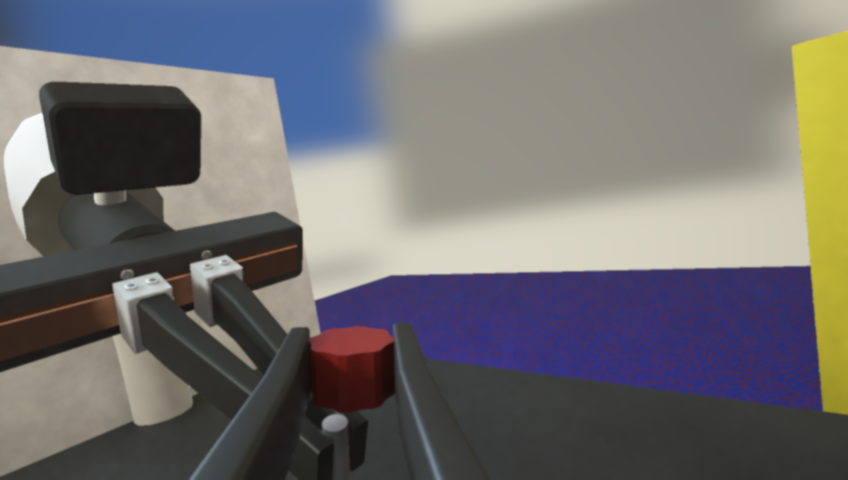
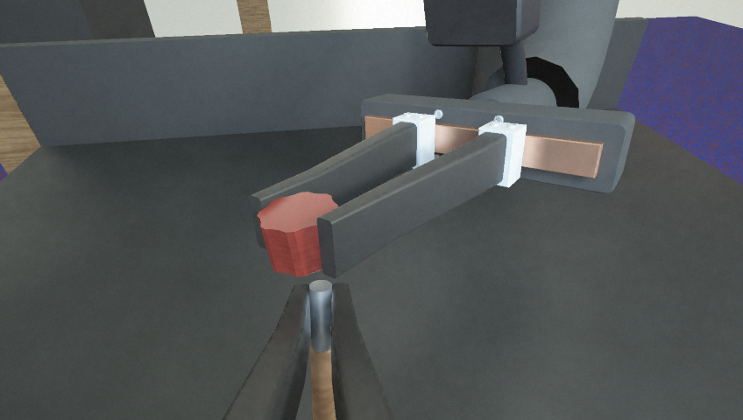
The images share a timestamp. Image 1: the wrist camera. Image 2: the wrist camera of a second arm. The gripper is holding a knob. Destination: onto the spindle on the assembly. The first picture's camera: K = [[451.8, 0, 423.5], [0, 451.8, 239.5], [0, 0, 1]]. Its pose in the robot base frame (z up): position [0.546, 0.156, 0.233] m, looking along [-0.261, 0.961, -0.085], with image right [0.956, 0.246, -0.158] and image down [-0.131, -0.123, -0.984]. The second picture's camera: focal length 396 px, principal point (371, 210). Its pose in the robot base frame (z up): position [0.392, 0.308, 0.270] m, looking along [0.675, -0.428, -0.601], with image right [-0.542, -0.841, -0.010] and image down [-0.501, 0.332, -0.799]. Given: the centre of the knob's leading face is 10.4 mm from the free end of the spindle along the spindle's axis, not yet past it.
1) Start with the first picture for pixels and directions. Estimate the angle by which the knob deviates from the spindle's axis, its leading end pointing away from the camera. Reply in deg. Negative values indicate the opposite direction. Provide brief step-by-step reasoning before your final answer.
If it were straight, the knob would be seen about 54° from end-on
It's seen about 65° from end-on
Its back end leans 65 - 54 = 11° away from the camera, so its leading end points toward the camera
Final answer: -11
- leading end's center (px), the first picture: (352, 392)
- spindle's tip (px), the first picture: (335, 422)
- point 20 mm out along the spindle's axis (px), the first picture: (331, 365)
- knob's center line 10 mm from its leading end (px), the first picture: (352, 360)
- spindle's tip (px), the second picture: (320, 285)
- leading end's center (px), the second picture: (307, 253)
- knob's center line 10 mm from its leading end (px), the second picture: (301, 227)
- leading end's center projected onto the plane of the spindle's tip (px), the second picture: (308, 280)
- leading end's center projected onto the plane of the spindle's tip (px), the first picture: (354, 421)
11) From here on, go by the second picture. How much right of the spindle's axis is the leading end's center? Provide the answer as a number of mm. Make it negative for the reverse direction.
-4.0
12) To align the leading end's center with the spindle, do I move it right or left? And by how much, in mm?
right, 4.0 mm
